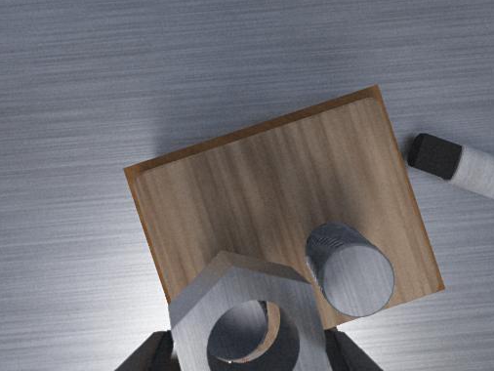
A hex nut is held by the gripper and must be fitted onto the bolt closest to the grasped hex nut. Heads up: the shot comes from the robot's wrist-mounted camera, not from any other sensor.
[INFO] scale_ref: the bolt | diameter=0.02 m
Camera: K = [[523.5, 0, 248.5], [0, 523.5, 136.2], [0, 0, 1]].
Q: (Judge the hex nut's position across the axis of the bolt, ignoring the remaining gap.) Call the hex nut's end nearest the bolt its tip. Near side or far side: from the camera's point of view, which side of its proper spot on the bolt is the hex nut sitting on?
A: Near side
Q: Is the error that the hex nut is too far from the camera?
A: No
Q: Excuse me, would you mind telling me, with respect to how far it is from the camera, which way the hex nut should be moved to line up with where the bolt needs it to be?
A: Farther from the camera
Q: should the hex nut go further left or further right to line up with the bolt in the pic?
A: further left
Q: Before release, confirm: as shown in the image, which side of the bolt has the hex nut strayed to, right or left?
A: Right
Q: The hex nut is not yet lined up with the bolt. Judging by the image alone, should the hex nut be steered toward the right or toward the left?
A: Toward the left
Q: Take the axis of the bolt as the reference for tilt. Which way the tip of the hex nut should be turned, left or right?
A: It should be turned to the right.
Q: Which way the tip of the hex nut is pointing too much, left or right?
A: It points too much to the left.
